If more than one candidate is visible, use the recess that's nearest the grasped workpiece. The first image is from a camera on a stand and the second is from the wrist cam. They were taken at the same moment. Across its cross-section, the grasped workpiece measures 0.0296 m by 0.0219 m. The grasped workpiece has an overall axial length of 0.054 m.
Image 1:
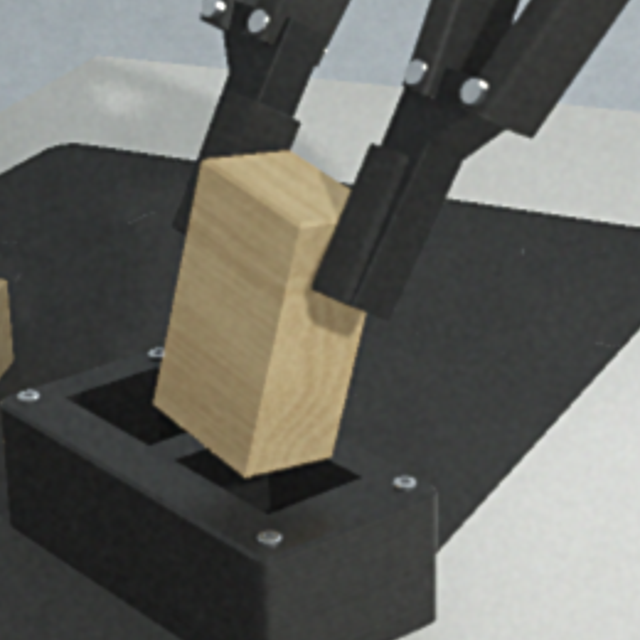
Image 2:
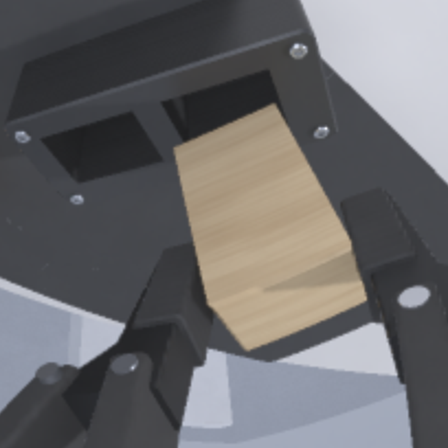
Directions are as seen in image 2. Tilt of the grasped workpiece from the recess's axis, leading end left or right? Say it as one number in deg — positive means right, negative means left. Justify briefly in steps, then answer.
Leading end at (237, 152)
50 mm back along its center line: (290, 292)
If it were straight, that would be at (261, 318)
The difference has a component of 31.6 px right
At about 4.68 px/mm, that's 31.6 / 4.68 = 6.8 mm
Its rear end leans asin(6.8 / 50) = 8° that way, so its leading end points left
Answer: -8

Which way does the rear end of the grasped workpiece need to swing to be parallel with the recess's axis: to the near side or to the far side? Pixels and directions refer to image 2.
far side

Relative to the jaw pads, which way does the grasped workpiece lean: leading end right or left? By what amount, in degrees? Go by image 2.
10° left

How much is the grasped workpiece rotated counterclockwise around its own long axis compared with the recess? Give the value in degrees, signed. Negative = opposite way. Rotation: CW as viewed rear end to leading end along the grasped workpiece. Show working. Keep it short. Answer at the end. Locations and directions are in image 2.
Across its leading end, its midline runs from (191, 172) to (282, 132)
Matched to the recess, that would run from (191, 171) to (282, 133)
So it's rolled about 1° counterclockwise
Answer: 1

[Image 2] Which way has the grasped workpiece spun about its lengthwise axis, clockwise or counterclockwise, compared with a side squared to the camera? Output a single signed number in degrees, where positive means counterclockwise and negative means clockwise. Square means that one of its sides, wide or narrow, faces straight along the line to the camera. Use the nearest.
4

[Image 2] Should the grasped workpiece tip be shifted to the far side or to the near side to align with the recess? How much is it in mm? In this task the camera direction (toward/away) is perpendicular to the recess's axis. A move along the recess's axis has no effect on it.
6.0 mm to the near side

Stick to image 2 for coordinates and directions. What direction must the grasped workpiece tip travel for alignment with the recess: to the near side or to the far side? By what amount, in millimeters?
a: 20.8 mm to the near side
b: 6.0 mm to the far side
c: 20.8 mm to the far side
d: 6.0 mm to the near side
d
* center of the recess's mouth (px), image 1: (267, 468)
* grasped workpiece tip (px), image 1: (241, 433)
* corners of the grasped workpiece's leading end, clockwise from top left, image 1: (158, 408), (238, 392), (324, 458), (244, 477)
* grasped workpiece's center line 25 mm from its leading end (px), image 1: (265, 321)
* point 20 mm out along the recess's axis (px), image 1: (264, 377)
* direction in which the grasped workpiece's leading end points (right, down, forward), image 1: [-0.23, 0.88, 0.41]
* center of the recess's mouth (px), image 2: (226, 114)
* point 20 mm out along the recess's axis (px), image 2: (234, 168)
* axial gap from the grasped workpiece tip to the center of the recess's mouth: 9.9 mm
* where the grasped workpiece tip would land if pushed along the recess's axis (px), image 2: (233, 127)
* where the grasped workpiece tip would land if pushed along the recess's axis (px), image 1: (243, 478)

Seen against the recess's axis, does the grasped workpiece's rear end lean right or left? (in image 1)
right

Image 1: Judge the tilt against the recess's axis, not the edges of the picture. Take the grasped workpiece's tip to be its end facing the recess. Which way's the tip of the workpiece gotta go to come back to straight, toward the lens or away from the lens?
Toward
